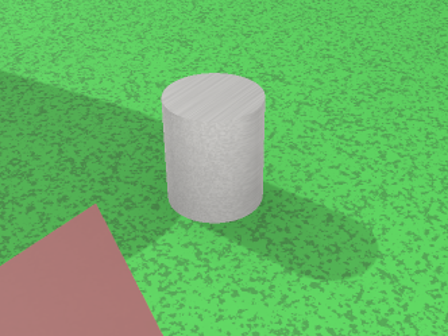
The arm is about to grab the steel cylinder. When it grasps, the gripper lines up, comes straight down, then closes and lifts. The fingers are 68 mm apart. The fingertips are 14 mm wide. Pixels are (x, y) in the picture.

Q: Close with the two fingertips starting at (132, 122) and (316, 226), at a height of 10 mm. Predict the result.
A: It's held firmly, and lifts cleanly.
